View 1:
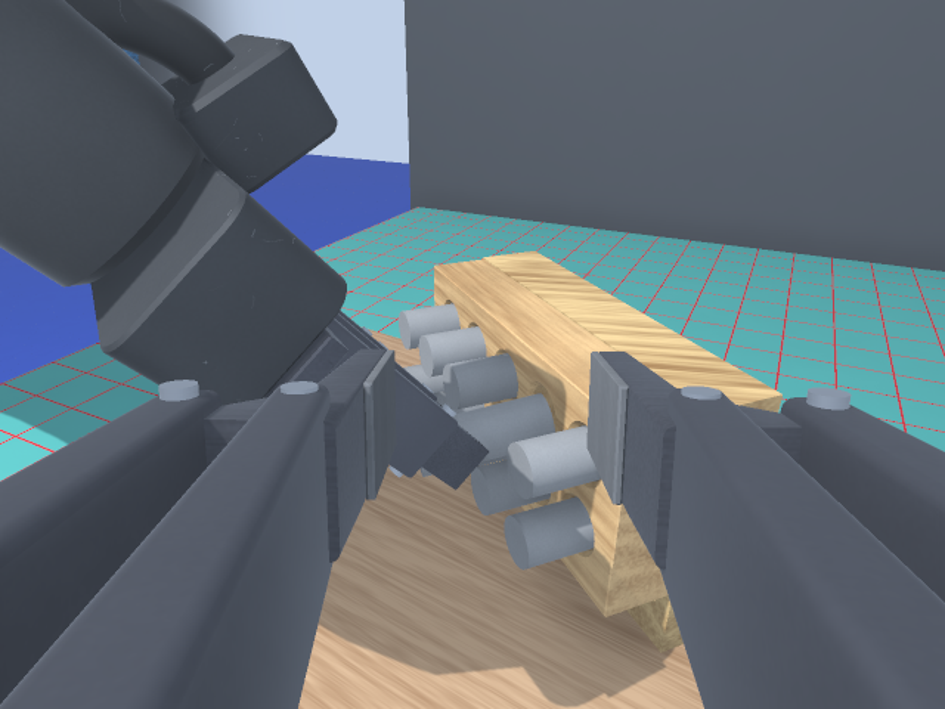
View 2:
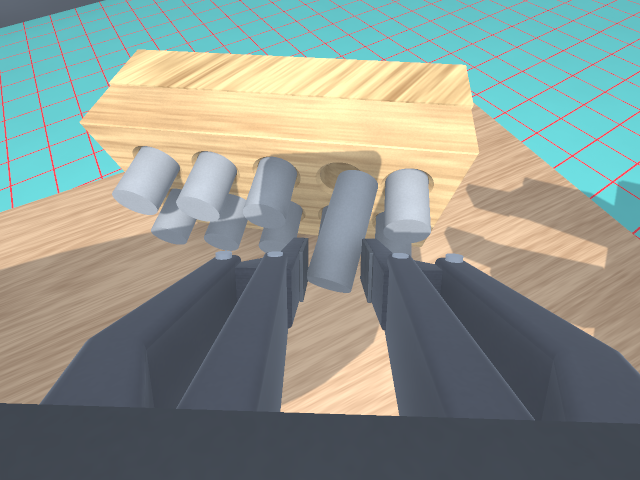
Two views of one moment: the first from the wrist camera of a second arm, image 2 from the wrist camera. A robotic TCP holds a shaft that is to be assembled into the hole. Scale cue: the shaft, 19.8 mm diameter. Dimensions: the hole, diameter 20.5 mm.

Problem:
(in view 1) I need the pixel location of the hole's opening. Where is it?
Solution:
[540, 411]

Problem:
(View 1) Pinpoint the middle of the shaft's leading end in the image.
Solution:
[545, 418]

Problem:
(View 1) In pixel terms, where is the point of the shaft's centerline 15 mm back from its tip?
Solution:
[508, 427]

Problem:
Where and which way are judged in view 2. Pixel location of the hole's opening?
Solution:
[340, 180]

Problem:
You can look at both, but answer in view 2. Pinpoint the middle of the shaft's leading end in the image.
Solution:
[357, 183]

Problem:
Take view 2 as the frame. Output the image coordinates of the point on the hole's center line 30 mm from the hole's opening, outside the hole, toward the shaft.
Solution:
[332, 232]

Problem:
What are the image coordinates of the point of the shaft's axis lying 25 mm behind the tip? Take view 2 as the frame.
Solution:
[344, 229]

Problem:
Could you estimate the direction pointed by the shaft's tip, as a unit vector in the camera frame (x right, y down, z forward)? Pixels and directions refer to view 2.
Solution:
[0.29, -0.90, 0.34]

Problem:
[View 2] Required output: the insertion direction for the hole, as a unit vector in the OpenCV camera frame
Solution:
[0.15, -0.86, 0.48]

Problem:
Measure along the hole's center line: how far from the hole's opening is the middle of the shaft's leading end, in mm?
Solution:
2.6 mm

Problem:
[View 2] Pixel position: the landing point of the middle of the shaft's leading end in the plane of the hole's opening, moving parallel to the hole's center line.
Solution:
[358, 179]

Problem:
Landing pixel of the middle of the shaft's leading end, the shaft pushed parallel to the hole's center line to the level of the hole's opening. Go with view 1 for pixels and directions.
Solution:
[551, 417]

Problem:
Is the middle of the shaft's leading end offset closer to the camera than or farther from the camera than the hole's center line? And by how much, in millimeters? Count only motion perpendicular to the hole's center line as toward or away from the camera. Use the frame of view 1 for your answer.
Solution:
8.4 mm closer

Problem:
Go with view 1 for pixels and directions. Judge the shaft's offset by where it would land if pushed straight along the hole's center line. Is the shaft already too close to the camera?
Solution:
Yes

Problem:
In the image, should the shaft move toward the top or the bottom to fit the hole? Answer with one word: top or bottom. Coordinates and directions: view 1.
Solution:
top

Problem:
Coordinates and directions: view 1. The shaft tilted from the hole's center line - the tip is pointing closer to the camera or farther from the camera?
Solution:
Closer
